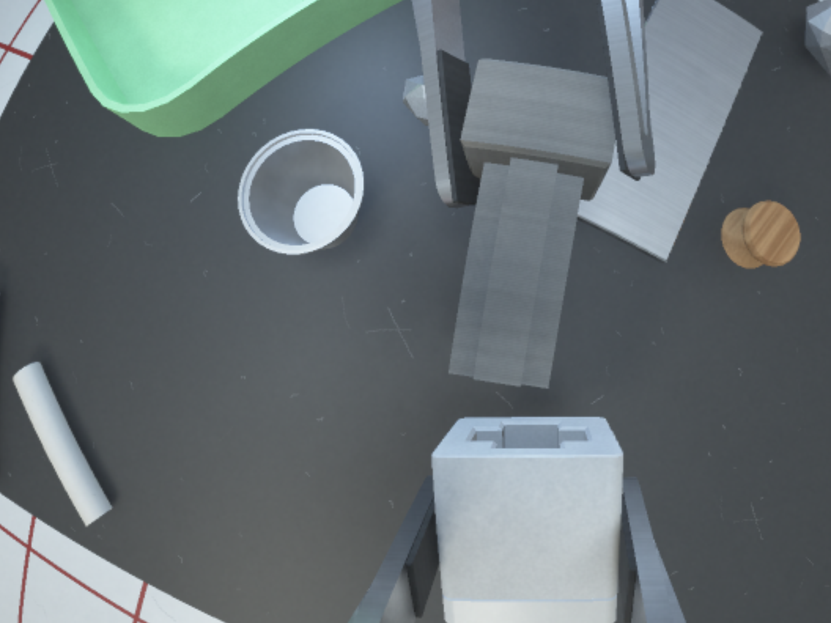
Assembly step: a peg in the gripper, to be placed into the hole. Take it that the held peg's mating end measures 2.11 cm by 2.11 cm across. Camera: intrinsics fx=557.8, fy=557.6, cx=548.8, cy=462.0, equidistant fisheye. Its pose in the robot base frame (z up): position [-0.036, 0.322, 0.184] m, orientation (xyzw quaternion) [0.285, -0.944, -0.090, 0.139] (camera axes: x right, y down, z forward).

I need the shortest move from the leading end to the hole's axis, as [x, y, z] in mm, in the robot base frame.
[-4.4, -3.0, 6.9]
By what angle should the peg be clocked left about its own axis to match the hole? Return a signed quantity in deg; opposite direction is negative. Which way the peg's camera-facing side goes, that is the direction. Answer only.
2
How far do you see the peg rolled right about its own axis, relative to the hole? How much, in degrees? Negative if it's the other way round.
2
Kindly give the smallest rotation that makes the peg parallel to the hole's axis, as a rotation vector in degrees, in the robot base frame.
[-1, -1, 10]
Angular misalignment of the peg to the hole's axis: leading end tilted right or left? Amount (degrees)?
10 deg left
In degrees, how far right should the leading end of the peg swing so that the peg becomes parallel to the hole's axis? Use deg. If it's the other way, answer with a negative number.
10
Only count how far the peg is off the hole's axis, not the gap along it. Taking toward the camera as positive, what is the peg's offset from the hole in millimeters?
-6 mm
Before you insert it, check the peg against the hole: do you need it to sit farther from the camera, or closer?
Closer
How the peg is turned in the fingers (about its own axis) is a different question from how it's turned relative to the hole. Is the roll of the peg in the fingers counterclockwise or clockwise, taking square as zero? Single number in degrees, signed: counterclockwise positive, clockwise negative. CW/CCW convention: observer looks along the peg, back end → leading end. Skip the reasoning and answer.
26
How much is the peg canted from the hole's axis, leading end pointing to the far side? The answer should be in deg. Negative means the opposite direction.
-3
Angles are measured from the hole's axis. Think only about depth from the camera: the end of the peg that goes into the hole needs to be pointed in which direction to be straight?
Away from the camera
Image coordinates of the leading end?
(499, 379)
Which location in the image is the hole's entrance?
(529, 433)
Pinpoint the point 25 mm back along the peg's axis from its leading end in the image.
(517, 265)
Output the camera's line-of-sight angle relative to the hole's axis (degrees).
77
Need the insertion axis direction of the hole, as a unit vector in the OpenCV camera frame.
[0.00, 0.96, 0.27]
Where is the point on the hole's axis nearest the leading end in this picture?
(528, 382)
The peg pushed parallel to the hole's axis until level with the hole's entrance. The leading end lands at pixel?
(500, 427)
